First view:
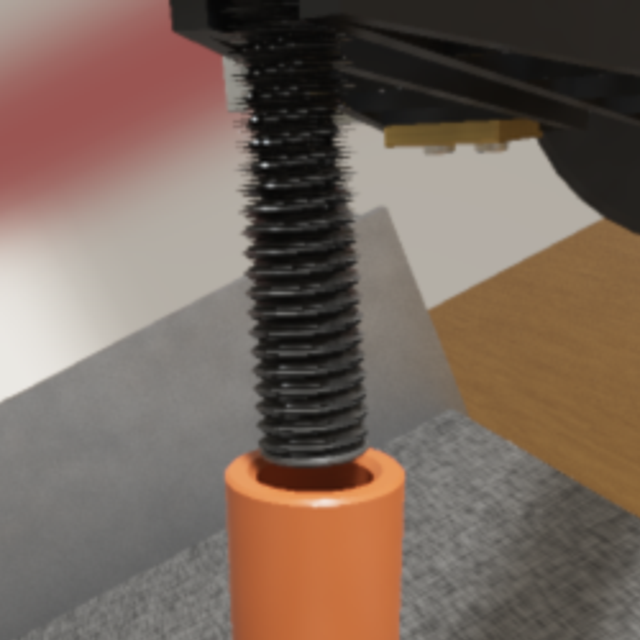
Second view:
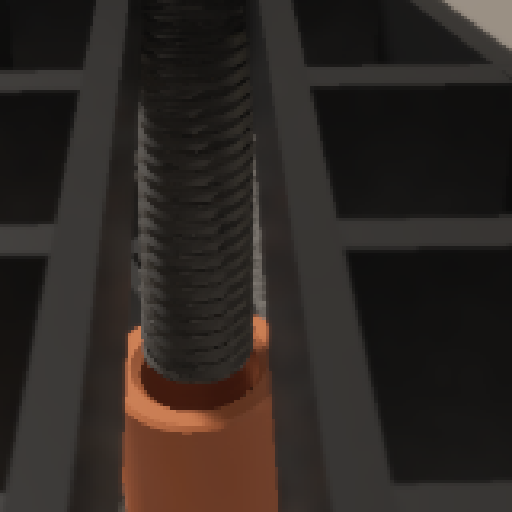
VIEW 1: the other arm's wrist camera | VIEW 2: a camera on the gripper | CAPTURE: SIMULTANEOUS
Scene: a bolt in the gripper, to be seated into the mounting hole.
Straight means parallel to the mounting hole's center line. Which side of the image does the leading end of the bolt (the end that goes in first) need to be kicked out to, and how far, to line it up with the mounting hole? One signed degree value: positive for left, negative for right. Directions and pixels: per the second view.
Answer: -4°
